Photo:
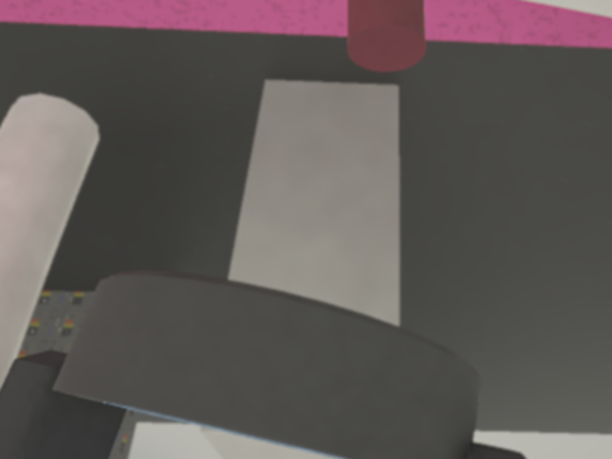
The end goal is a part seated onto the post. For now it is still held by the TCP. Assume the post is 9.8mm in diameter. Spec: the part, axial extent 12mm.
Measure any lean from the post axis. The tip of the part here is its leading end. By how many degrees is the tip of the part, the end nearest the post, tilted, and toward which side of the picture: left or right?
14° to the right
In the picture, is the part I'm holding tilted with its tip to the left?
No
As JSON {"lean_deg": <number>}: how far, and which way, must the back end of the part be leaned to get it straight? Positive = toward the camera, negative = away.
{"lean_deg": -4}
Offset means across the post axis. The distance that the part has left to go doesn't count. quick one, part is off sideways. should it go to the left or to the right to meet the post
to the right
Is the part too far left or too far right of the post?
left
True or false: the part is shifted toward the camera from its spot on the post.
False
